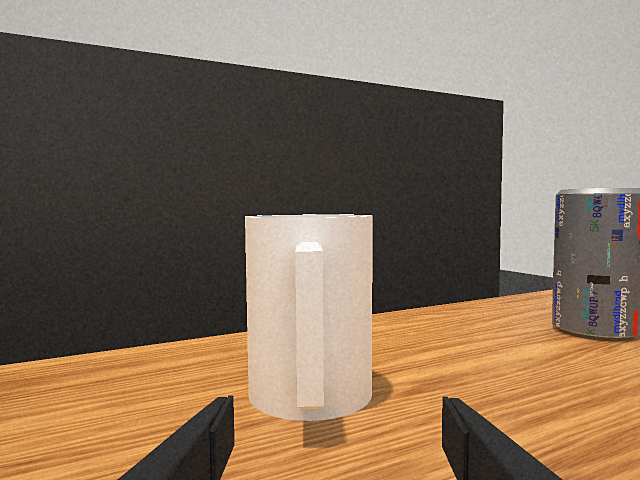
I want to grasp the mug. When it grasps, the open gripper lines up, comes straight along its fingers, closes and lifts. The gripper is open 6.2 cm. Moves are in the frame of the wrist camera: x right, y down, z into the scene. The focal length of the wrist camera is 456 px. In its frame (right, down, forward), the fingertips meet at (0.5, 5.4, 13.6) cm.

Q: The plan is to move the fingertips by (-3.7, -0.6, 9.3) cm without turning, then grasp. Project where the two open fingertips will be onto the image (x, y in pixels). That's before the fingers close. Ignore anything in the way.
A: (195, 335) and (317, 335)

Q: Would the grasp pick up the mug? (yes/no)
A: no
